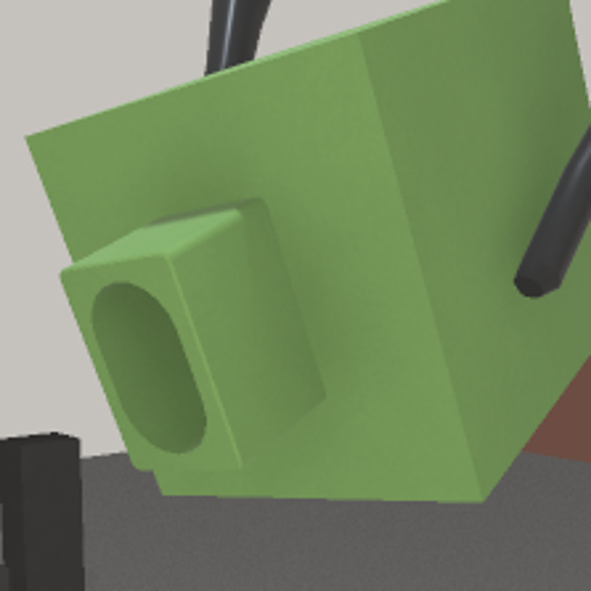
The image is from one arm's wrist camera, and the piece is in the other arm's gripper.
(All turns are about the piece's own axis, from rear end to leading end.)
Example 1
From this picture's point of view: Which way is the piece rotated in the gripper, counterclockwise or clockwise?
counterclockwise
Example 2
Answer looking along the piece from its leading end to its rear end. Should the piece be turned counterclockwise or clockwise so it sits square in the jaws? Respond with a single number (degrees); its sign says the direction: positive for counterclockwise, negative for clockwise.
-15
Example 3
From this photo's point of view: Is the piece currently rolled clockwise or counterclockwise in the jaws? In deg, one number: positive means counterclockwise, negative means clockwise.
15
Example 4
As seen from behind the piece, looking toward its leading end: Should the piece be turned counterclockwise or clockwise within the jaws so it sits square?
counterclockwise
